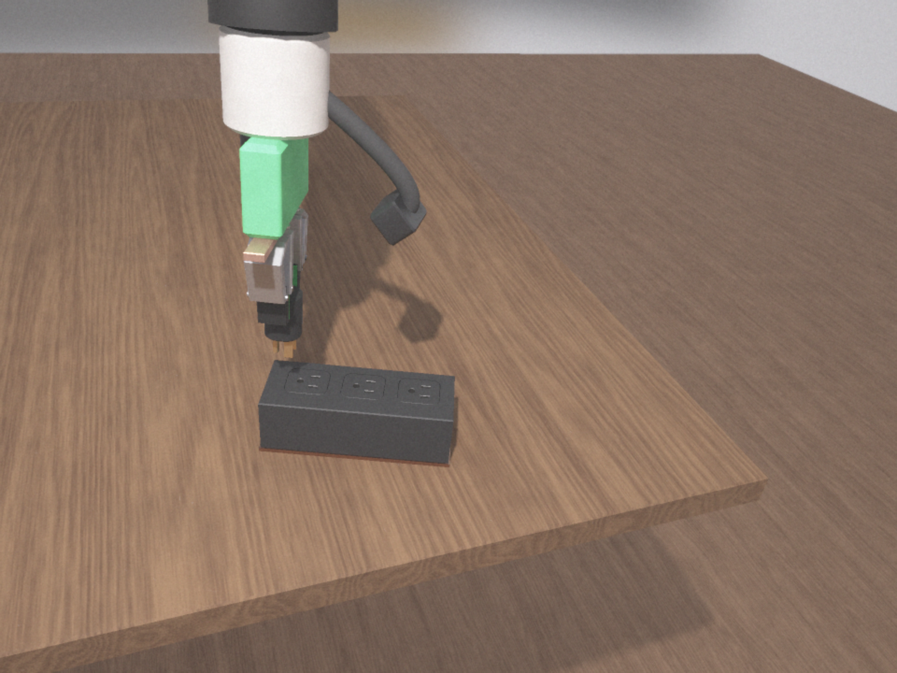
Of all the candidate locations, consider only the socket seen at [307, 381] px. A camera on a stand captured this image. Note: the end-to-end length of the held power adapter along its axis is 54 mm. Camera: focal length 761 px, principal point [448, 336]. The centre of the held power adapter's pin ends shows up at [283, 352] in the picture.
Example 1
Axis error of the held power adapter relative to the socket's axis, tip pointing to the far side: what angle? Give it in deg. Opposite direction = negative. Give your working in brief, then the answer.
Tip at [283, 352]
20 mm back along its center line: [283, 330]
If it were straight, that would be at [282, 331]
The difference has a component of 1.0 px to the far side
At about 0.73 px/mm, that's 1.0 / 0.73 = 1.4 mm
Its rear end leans asin(1.4 / 20) = 4° that way, so its tip points to the near side
Answer: -4
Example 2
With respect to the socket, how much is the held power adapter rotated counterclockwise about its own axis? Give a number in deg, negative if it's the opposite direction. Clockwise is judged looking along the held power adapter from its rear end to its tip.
-1
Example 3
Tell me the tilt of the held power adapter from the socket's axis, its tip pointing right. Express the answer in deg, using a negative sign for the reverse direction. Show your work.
Tip at [283, 352]
20 mm back along its center line: [283, 330]
If it were straight, that would be at [282, 331]
The difference has a component of 0.7 px right
At about 1.33 px/mm, that's 0.7 / 1.33 = 0.5 mm
Its rear end leans asin(0.5 / 20) = 1° that way, so its tip points left
Answer: -1
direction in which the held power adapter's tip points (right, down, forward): [-0.11, 0.86, 0.50]
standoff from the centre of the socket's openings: 28.0 mm
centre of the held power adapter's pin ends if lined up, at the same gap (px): [307, 353]
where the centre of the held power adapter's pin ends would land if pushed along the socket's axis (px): [284, 380]
